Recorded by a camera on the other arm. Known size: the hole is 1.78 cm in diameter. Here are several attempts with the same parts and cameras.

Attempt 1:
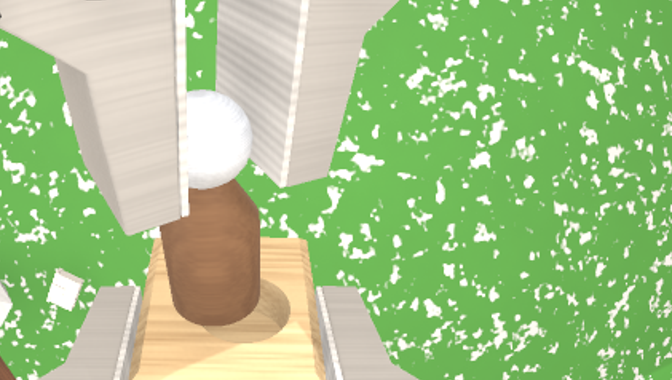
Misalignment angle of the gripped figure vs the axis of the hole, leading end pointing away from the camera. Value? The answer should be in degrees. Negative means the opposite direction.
1

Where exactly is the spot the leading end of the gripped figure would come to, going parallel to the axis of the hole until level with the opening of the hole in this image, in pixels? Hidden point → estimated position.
[216, 311]

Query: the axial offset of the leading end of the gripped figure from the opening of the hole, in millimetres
4.1

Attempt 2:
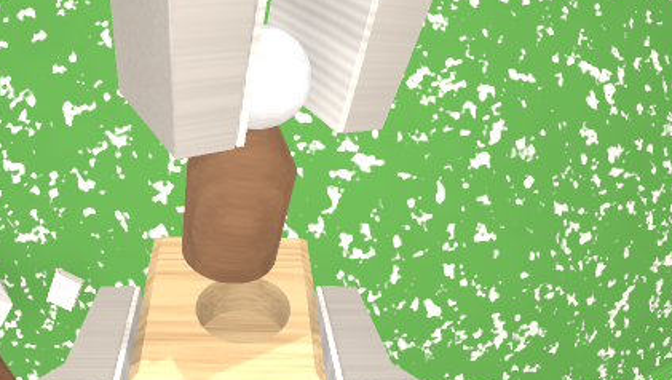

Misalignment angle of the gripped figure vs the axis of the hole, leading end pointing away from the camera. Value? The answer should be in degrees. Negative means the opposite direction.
3

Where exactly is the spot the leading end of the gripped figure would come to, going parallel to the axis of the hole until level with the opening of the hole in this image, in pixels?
[229, 310]

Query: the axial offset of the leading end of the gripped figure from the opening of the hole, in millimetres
14.0

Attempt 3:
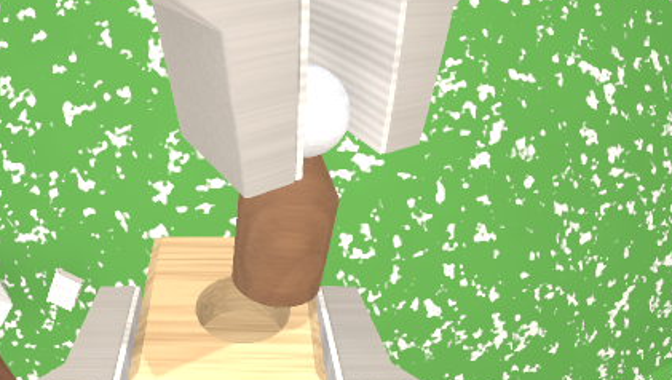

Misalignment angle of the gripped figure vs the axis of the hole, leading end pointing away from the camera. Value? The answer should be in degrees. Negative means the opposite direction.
-6

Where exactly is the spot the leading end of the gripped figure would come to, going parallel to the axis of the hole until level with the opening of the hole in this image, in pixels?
[273, 308]

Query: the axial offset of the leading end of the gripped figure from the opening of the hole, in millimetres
7.3

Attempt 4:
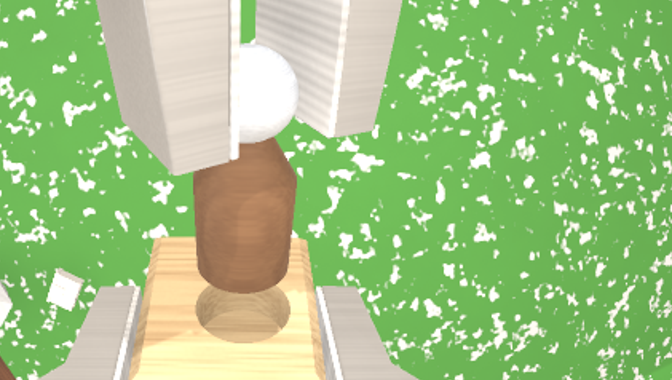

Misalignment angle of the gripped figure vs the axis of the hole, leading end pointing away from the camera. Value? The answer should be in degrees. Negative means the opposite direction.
0

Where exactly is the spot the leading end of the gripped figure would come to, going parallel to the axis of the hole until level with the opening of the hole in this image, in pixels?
[241, 305]

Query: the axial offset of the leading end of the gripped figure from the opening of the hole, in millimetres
10.2

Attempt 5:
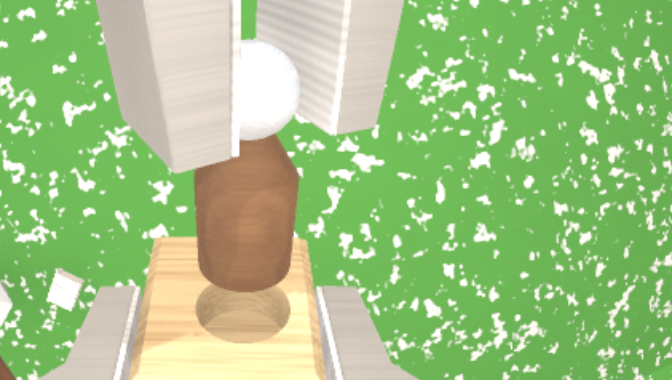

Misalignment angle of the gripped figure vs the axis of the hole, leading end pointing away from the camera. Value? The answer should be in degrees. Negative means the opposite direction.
0

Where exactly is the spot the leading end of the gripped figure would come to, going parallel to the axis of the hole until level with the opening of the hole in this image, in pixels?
[243, 307]

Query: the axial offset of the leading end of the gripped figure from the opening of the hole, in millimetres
10.9

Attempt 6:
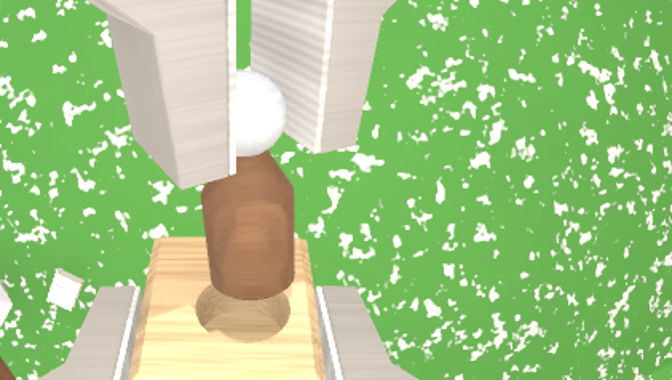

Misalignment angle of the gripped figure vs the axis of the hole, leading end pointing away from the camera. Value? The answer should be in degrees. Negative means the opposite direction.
-8

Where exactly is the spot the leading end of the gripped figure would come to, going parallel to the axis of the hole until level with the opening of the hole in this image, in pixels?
[252, 292]

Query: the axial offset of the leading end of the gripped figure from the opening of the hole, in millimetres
4.0

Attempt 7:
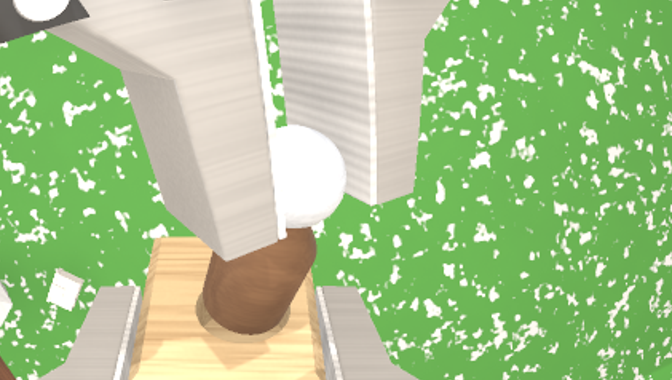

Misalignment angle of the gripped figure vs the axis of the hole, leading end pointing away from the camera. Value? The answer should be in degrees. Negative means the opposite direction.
12

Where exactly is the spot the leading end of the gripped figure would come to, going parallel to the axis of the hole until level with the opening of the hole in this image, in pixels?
[244, 307]

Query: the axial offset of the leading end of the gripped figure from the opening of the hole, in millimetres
2.3
